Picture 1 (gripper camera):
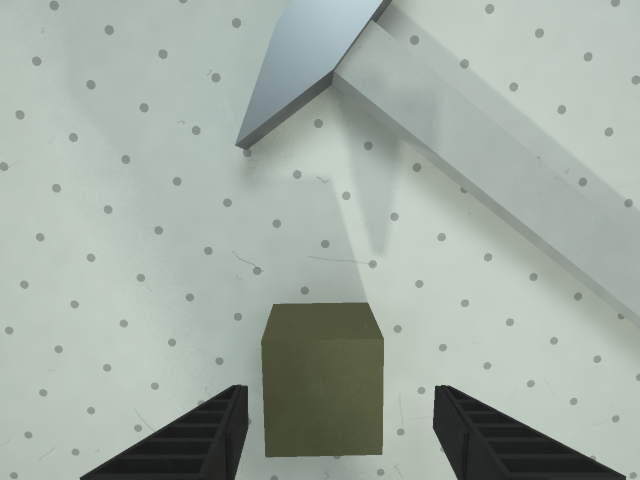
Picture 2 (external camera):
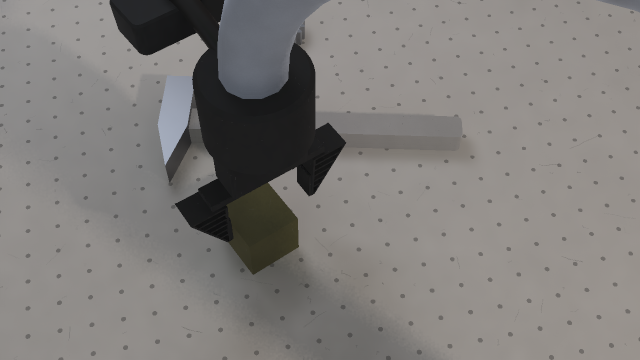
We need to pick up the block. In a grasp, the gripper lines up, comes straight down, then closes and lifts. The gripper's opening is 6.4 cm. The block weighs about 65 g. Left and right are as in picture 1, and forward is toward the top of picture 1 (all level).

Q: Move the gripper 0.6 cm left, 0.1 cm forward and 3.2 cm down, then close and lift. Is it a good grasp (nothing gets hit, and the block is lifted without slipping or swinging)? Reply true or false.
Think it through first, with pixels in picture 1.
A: Open fingertips: [245, 362] and [396, 362]
Their height above the table: 0.9 cm
Way in: clear.
The fingers overlap it by 3.2 cm from their tips.
Width at the pads: 4.1 cm
Once gripped, the pads press on it head-on.
Weight: about 65 g
Center of mass: [322, 371], 0.2 cm horizontally from the middle of where it's gripped
The pads can hold that.
Answer: true
